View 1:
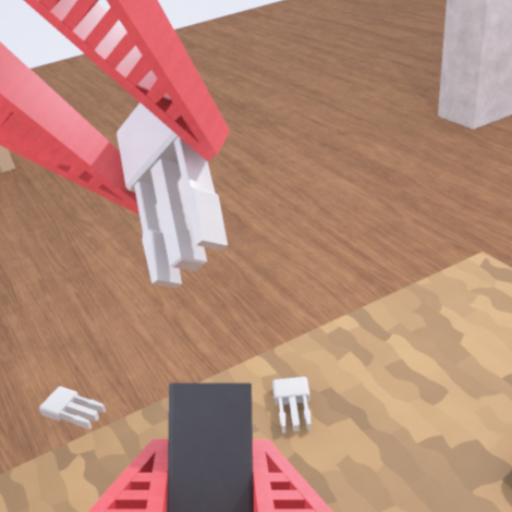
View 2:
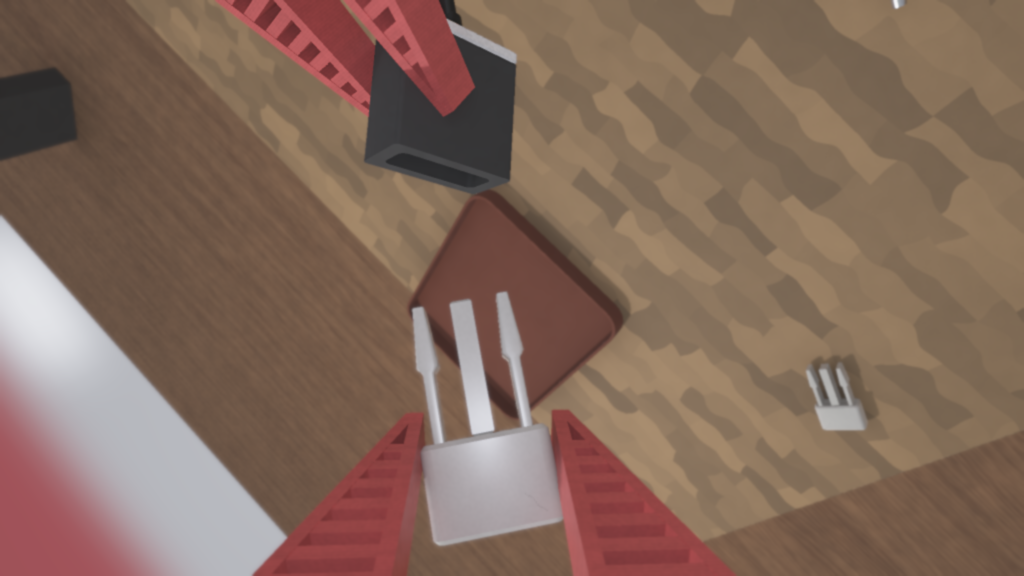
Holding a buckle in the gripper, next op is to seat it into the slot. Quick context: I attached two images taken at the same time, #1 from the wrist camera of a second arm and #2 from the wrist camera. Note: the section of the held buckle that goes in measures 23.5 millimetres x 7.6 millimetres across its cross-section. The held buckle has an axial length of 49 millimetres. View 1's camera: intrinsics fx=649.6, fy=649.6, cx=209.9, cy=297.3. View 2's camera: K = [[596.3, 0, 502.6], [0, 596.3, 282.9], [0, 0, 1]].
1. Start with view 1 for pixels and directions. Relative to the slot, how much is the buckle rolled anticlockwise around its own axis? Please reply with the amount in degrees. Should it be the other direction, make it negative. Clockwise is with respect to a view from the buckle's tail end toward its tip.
38
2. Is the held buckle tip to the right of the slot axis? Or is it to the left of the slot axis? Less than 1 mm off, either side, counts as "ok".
Left
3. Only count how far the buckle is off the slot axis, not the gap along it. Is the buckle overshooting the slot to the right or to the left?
left
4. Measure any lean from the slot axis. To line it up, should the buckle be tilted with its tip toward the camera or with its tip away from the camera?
Tilt it 9° with its tip away from the camera.
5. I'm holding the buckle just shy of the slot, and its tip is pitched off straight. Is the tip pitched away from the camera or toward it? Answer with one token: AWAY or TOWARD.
TOWARD
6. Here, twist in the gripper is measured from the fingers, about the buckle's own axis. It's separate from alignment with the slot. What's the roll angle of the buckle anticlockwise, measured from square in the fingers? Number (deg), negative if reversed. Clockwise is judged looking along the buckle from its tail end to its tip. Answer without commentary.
0
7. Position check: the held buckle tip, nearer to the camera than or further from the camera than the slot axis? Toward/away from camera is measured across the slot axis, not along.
Further
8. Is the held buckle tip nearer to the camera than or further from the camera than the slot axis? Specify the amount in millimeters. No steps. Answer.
5.3 mm further
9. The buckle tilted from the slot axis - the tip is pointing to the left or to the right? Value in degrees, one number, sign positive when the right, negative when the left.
11
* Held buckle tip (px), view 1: x=188, y=265
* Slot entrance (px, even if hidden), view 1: x=210, y=394
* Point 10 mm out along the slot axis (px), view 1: x=210, y=349
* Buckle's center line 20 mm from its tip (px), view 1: x=174, y=195
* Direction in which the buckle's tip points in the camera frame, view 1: [0.20, 0.89, -0.42]
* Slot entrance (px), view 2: x=439, y=171
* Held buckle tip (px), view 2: x=460, y=303
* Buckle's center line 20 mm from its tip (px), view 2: x=476, y=391
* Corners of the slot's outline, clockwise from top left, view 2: x=382, y=162, x=402, y=151, x=492, y=180, x=470, y=188
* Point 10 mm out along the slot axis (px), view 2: x=436, y=212
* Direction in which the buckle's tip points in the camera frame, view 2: [-0.19, -0.96, 0.22]
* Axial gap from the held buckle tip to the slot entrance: 31.1 mm
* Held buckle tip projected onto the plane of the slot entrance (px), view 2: x=469, y=172
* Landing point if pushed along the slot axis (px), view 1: x=187, y=398
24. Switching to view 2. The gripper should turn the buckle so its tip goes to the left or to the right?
So the tip goes to the right.
